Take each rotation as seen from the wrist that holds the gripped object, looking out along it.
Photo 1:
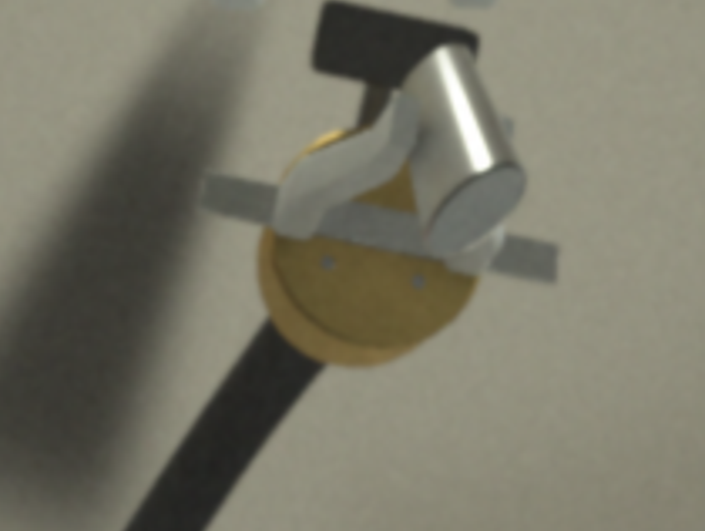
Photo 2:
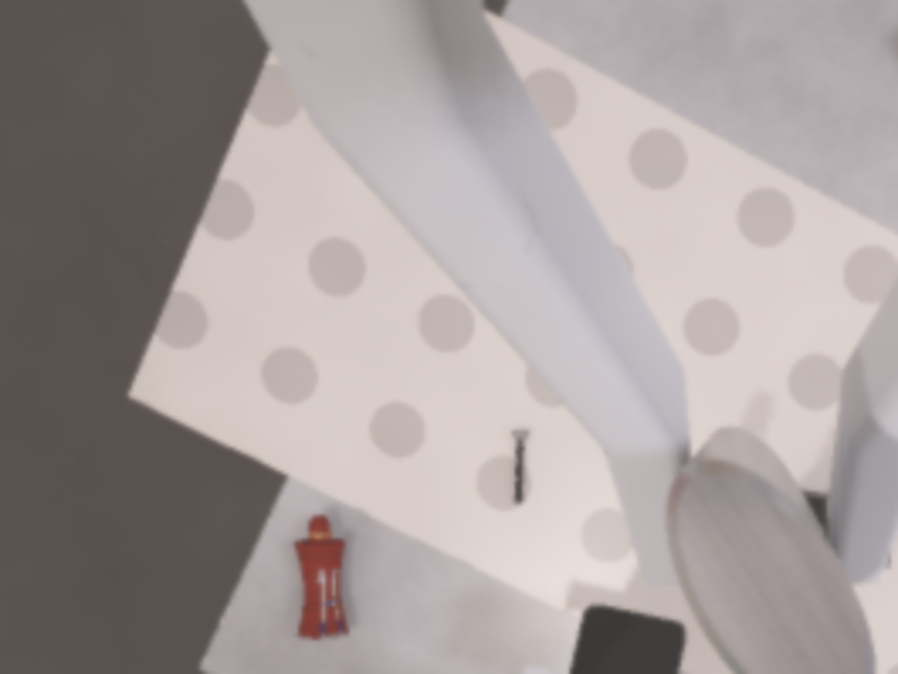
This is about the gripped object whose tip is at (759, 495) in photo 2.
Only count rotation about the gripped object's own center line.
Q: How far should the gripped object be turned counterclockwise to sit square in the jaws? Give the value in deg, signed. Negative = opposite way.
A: -31.5
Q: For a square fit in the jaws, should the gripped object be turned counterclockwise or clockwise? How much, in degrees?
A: clockwise, 31.5°
